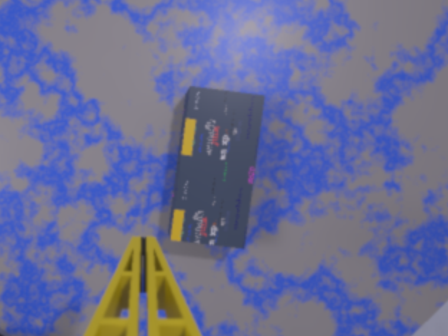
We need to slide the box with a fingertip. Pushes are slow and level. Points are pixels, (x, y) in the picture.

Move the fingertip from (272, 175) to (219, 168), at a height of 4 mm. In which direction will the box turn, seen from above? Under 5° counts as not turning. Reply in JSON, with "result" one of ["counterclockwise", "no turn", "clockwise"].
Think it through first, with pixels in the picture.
In the picture, it goes mostly left.
The center of mass is at (213, 167).
The push's line passes through the center of mass.
Pushing left, through the center of mass, slides it with almost no turn.
Answer: {"result": "no turn"}
